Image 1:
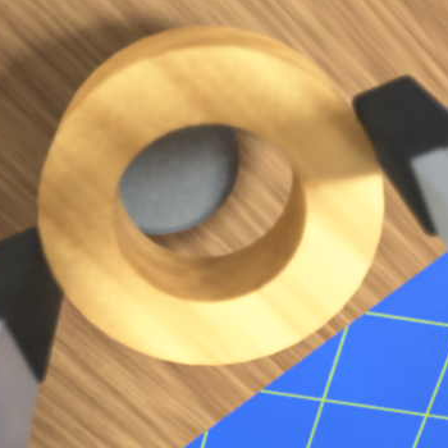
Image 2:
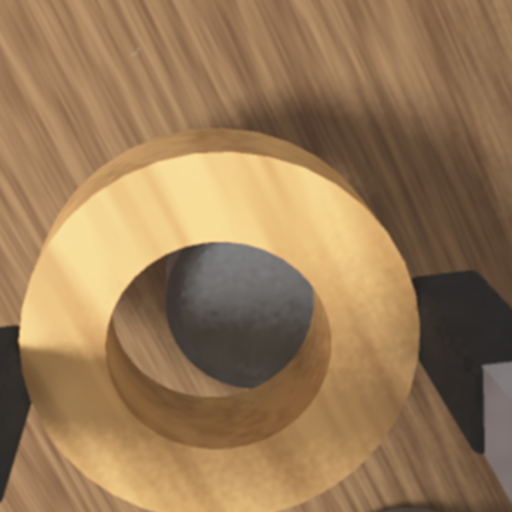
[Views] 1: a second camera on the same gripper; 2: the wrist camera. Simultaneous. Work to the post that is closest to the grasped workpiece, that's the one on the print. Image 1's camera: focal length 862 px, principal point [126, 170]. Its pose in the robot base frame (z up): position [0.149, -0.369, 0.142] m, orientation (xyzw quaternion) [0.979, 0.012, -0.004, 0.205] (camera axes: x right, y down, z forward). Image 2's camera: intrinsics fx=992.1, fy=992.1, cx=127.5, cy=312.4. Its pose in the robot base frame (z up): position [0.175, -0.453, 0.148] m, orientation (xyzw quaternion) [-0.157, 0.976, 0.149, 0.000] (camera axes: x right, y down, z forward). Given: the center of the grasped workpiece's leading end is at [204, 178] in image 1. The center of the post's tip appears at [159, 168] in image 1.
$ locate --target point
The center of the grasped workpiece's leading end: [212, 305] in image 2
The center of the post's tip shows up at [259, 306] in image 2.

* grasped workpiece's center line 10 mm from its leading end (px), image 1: [207, 204]
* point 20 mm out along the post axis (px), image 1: [162, 229]
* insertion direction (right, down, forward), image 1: [0.01, -0.40, 0.92]
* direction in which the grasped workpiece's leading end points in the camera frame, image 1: [0.04, -0.34, 0.94]
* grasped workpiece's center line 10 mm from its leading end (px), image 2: [216, 335]
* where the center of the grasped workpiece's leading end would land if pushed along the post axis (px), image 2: [211, 295]
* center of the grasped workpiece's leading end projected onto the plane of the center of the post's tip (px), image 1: [202, 165]
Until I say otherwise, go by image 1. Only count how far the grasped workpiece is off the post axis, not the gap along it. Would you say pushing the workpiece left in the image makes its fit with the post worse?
No
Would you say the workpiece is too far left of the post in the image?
No
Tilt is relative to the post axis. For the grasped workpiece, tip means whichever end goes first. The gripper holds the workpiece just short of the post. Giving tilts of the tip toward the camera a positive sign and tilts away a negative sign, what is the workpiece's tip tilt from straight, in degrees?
-3.8°
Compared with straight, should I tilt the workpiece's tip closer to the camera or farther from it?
Closer to the camera.
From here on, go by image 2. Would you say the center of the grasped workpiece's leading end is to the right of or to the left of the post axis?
left
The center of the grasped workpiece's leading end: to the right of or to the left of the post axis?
left
